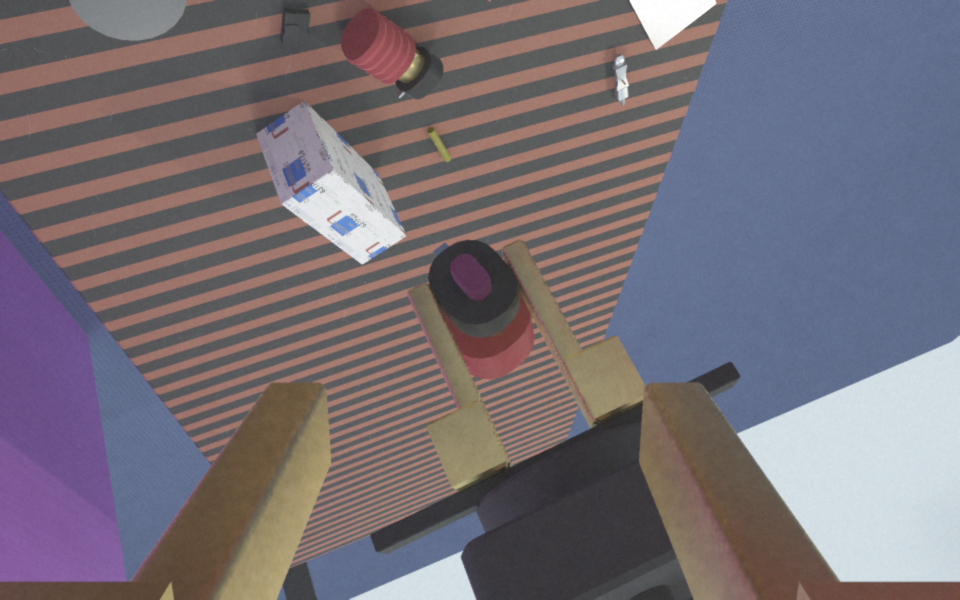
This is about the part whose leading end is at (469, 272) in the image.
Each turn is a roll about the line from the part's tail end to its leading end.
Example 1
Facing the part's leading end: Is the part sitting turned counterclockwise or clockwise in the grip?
counterclockwise
